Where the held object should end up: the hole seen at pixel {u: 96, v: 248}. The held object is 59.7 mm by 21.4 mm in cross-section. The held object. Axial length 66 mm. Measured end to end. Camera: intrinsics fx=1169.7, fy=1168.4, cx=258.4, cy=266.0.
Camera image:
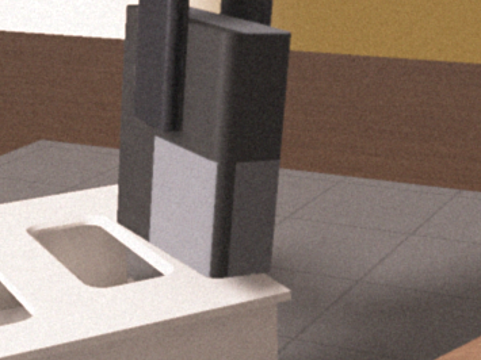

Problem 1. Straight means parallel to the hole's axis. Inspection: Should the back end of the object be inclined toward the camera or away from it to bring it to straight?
The back end should be inclined 2° toward the camera.
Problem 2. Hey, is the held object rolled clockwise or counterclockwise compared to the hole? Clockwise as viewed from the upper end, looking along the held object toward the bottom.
Counterclockwise
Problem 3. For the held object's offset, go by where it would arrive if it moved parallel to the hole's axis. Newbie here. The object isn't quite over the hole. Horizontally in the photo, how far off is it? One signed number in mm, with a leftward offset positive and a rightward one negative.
-28 mm
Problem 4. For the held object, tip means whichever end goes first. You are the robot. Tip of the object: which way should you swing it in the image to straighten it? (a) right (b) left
a
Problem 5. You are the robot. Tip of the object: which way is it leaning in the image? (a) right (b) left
b
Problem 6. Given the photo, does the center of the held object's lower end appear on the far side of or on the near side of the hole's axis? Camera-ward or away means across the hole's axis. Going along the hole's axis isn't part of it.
Near side
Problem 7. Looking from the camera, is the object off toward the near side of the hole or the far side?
Near side
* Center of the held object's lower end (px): [189, 245]
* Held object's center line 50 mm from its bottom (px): [200, 75]
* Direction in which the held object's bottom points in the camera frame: [-0.08, 0.95, 0.31]
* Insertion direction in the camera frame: [0.02, 0.93, 0.36]
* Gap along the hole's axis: 7 mm
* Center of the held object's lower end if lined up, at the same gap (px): [94, 227]
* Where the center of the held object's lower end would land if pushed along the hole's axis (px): [190, 267]
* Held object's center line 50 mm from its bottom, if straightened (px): [181, 76]
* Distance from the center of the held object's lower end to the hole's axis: 36 mm
